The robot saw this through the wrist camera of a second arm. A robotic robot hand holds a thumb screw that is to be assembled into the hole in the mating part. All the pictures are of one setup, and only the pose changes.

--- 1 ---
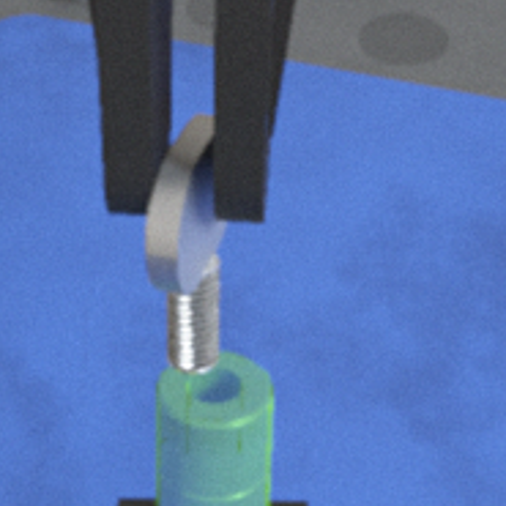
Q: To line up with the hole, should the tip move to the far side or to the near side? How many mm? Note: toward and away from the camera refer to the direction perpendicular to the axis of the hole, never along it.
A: Far side, 4.5 mm
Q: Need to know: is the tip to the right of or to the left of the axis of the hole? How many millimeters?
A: Left, 2.2 mm
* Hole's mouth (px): [214, 385]
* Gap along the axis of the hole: 6.6 mm

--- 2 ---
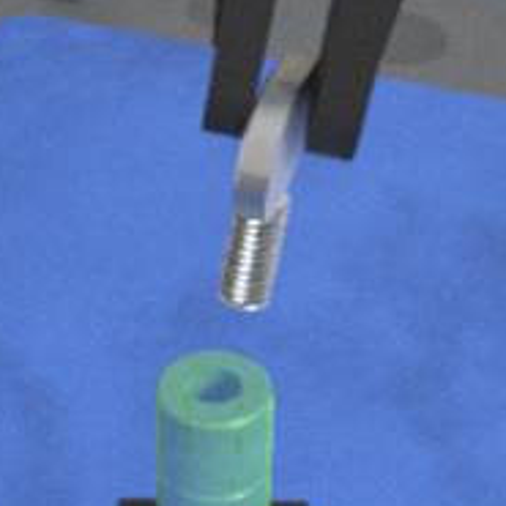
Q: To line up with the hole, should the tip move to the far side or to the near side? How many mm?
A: Far side, 2.2 mm
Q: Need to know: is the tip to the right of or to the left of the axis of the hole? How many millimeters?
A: Right, 2.6 mm
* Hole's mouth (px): [214, 385]
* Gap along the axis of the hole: 12.1 mm

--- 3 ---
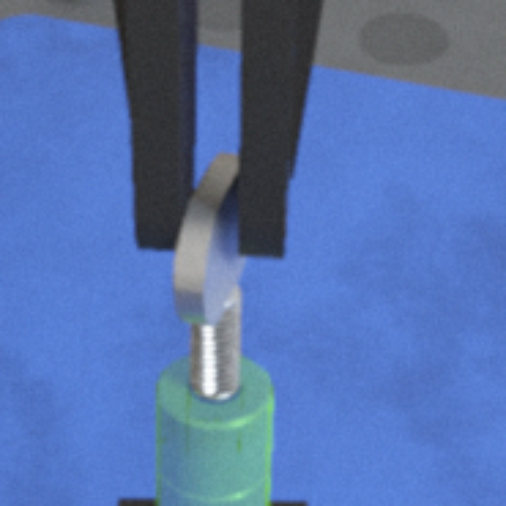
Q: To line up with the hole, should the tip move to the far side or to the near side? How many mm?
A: 0.0 mm
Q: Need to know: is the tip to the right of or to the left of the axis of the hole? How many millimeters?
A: 0.0 mm
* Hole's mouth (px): [214, 385]
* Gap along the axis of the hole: 0.2 mm

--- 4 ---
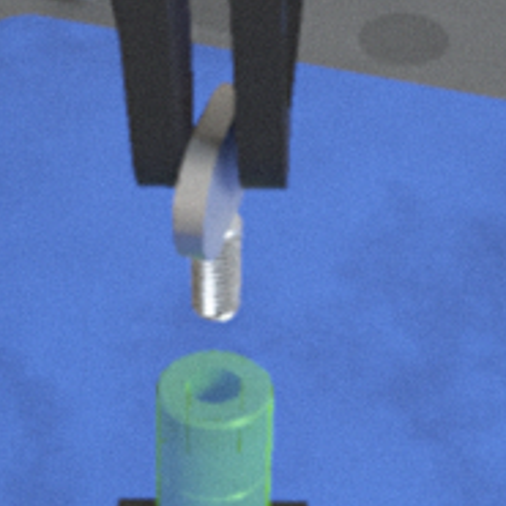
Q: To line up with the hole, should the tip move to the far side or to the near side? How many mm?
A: Near side, 3.7 mm
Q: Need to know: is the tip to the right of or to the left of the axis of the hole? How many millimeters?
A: Left, 0.1 mm
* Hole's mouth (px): [214, 385]
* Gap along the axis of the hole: 7.0 mm
